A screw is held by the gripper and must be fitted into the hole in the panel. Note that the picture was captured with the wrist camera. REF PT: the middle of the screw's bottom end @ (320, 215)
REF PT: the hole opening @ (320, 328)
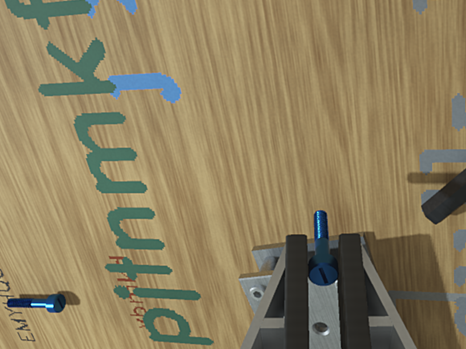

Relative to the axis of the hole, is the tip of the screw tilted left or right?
left

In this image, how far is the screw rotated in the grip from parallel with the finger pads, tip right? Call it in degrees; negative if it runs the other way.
0

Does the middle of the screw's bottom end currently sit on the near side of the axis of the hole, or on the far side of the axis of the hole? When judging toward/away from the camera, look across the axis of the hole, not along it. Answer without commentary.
near side

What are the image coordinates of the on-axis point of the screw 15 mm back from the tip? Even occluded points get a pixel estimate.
(322, 249)

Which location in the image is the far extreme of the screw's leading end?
(318, 220)

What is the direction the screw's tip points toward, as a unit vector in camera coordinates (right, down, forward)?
[0.00, -0.49, 0.87]

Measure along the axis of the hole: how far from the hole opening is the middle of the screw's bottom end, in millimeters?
2.4 mm

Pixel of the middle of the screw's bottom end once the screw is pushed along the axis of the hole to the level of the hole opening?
(322, 210)

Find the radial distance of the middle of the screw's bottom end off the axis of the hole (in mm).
46.8 mm
